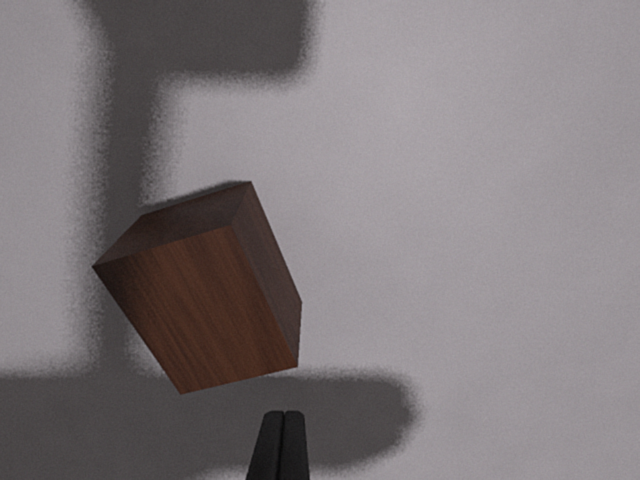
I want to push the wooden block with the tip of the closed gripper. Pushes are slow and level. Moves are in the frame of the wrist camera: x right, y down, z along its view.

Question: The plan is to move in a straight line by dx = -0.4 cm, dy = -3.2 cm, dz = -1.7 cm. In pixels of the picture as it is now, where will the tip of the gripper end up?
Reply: [262, 330]

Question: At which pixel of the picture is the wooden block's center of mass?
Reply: [216, 287]

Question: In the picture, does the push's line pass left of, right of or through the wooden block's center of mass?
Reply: Right of it

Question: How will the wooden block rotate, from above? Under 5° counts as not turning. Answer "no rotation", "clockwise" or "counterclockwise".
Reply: counterclockwise
